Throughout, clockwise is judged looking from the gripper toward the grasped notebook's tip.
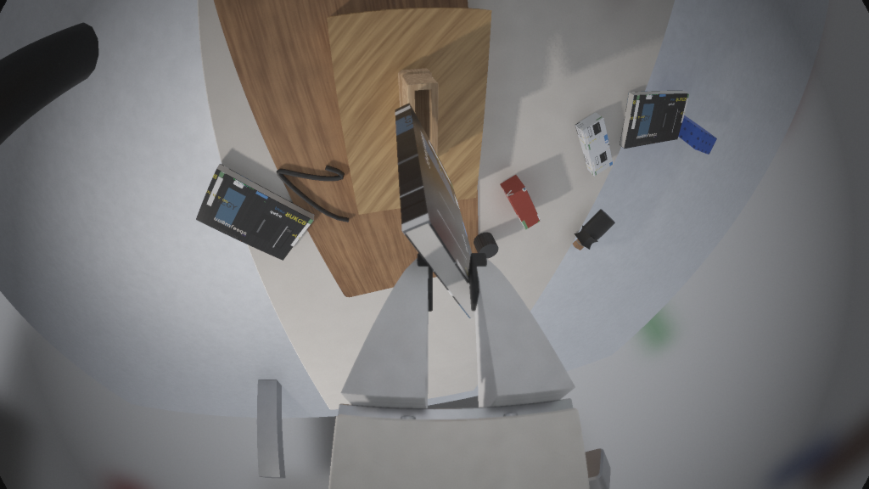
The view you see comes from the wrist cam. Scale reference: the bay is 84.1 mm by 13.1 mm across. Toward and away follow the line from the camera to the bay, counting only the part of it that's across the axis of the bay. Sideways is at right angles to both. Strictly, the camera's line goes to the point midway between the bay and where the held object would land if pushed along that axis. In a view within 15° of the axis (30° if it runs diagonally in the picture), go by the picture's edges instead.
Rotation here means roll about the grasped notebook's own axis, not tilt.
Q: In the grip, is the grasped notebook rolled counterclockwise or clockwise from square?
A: Counterclockwise
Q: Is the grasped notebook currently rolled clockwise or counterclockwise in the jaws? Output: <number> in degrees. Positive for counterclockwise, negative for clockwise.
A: 24
